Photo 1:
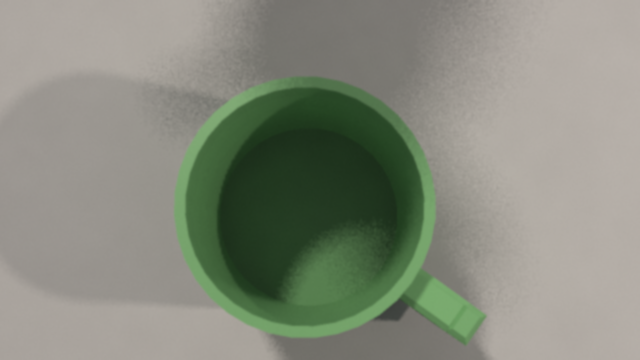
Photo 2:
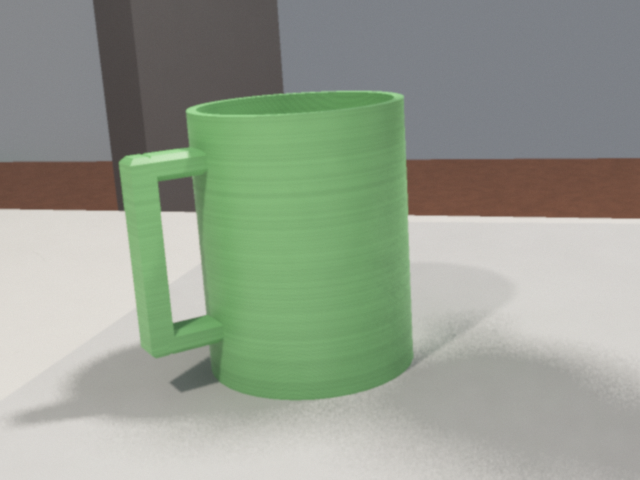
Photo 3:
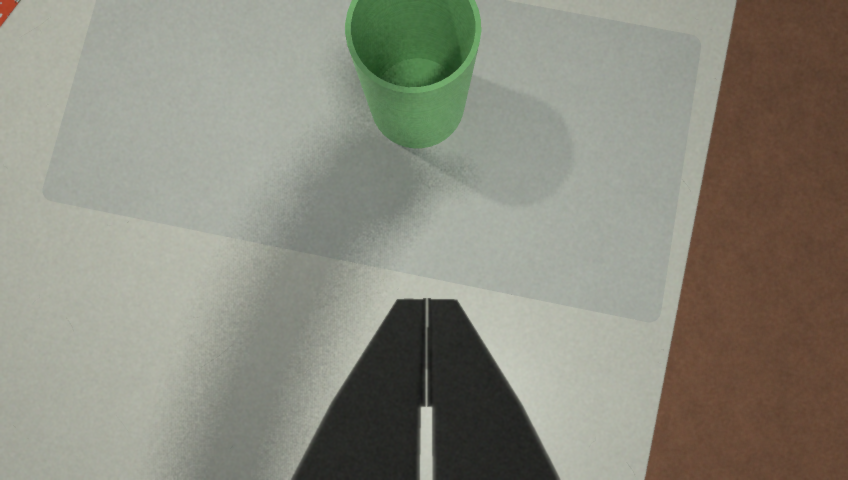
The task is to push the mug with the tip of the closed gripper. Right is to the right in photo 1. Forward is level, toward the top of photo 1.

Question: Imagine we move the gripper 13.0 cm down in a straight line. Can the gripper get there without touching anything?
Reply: Yes
